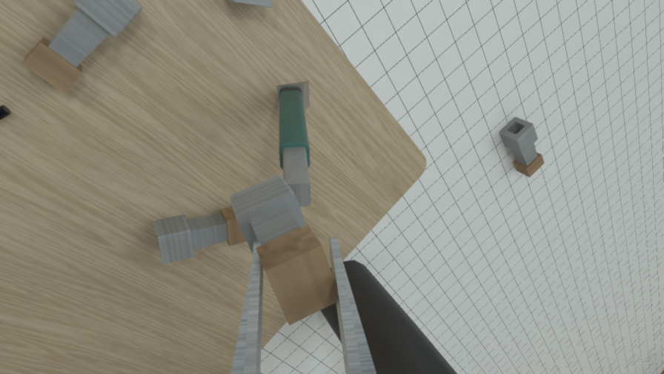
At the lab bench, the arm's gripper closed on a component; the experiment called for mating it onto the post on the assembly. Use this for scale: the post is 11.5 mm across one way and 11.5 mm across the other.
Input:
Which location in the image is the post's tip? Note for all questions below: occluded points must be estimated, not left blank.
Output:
(297, 195)
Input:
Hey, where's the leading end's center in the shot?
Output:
(264, 208)
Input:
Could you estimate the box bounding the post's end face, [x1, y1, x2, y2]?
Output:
[283, 183, 310, 207]
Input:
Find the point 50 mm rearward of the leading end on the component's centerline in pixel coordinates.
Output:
(295, 268)
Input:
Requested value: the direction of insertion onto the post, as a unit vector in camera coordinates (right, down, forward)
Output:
[-0.10, -0.48, 0.87]
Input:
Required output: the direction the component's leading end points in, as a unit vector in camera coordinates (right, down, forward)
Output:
[-0.34, -0.35, 0.88]
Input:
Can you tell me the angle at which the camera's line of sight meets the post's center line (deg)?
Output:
30 deg
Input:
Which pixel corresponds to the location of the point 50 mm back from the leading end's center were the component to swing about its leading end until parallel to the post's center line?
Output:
(259, 289)
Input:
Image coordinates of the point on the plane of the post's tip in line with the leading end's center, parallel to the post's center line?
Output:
(264, 203)
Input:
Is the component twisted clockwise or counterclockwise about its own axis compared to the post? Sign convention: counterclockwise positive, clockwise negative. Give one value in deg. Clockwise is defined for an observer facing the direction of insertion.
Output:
15
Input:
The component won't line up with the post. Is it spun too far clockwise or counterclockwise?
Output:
It's spun 15° too far counterclockwise.
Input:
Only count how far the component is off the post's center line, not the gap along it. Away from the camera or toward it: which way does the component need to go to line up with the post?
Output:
toward
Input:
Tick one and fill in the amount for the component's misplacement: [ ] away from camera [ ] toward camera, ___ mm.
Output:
Away from camera, 4 mm
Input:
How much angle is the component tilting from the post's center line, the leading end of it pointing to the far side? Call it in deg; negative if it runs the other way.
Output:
8
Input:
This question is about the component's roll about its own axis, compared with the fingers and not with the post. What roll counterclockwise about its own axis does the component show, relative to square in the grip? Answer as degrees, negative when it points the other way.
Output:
16
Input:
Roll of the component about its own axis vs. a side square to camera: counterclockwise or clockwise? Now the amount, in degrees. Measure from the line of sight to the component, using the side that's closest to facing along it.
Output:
Clockwise, 4 deg
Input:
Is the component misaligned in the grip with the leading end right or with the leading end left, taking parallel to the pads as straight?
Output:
Left
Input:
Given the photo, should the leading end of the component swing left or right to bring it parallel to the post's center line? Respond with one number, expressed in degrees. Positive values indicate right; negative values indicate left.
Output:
13
